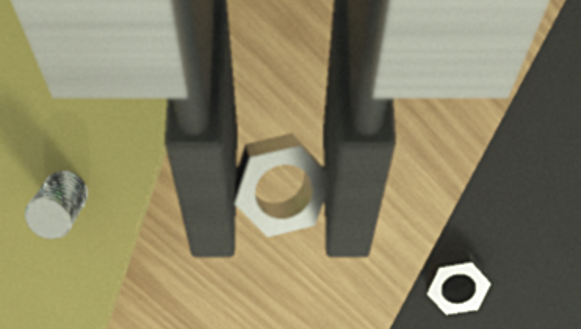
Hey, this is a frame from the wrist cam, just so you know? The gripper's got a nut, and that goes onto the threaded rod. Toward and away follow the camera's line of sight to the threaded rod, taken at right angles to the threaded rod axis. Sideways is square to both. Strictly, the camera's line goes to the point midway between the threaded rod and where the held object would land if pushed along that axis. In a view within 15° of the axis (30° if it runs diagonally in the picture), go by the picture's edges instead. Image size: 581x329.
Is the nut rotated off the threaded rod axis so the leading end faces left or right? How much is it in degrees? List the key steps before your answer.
Leading end at x=276, y=176
10 mm back along its center line: x=287, y=200
If it were straight, that would be at x=273, y=203
The difference has a component of 11.7 px right
At about 6.88 px/mm, that's 11.7 / 6.88 = 1.7 mm
Its rear end leans asin(1.7 / 10) = 10° that way, so its leading end points left
So: 10 degrees left

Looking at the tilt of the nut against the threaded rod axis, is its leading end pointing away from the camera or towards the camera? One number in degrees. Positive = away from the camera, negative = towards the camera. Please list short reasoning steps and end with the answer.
Leading end at x=276, y=176
10 mm back along its center line: x=287, y=200
If it were straight, that would be at x=273, y=203
The difference has a component of 8.1 px towards the camera
At about 6.41 px/mm, that's 8.1 / 6.41 = 1.3 mm
Its rear end leans asin(1.3 / 10) = 7° that way, so its leading end points away from the camera
So: 7

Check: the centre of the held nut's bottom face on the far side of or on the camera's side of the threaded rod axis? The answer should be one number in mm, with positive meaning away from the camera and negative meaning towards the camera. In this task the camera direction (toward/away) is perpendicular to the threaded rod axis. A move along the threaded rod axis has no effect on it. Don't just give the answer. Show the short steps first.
Leading end at x=276, y=176, threaded rod at x=47, y=219
Gap along the axis ≈ 4.1 mm
Pushed straight on, it lands at x=277, y=166
Its miss has a component of 138.6 px towards the camera
Scale that way ≈ 5.53 px/mm
Offset = 138.6 / 5.53 = 25.1 mm
So: -25.1
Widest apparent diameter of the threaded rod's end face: 48 px
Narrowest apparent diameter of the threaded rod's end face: 39 px
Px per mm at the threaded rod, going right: 6.2
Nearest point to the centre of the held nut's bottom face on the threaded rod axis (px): x=40, y=229
